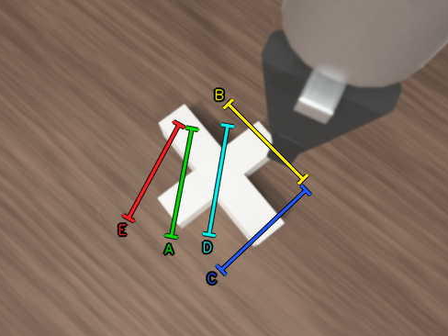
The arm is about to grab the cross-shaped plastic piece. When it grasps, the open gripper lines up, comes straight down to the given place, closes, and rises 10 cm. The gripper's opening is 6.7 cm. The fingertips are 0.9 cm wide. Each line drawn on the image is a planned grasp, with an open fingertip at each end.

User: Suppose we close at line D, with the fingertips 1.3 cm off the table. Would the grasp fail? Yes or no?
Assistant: No
